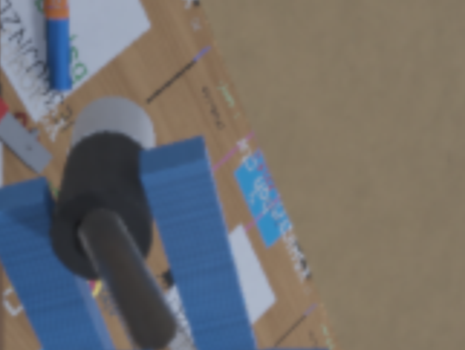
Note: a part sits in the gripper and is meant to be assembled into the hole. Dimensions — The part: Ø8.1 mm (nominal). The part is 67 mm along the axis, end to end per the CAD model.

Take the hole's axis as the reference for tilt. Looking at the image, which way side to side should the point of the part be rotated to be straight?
Right

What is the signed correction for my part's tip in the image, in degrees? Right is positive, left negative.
16°

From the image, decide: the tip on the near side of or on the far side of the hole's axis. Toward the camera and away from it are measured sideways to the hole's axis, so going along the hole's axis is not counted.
near side

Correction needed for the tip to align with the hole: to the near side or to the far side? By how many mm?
far side, 2.5 mm
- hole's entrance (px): (101, 237)
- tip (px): (99, 227)
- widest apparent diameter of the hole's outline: 59 px
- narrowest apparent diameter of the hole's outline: 53 px
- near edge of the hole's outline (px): (104, 210)
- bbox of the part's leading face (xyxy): [80, 208, 119, 245]
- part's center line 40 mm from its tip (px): (159, 340)
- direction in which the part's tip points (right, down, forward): [-0.28, -0.53, 0.80]
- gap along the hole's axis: 1.1 mm
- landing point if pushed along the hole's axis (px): (100, 224)
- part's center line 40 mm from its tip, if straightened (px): (84, 345)
